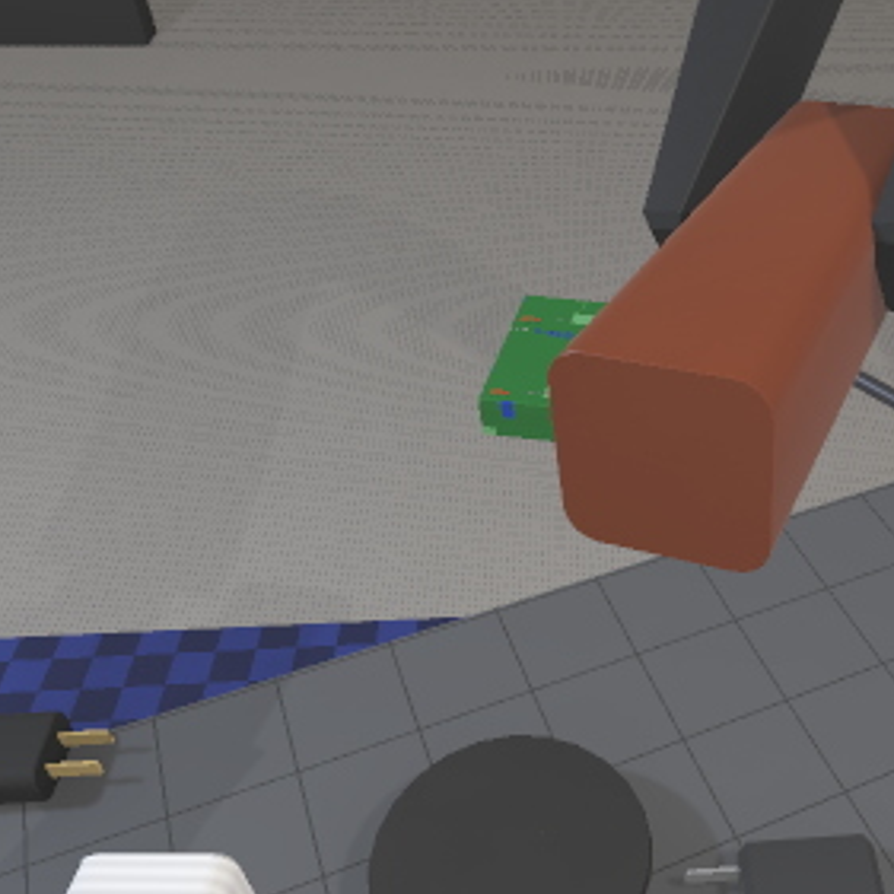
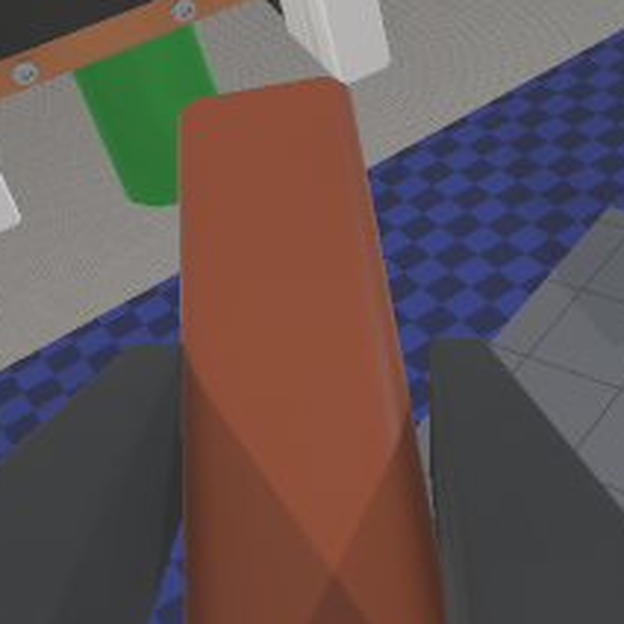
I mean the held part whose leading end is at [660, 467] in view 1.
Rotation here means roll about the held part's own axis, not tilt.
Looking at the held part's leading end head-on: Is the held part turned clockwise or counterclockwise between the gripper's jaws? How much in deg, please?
6.6 degrees clockwise
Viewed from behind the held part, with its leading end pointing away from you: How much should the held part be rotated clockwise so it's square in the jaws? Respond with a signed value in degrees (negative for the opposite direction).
6.6
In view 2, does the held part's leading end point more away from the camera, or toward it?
away
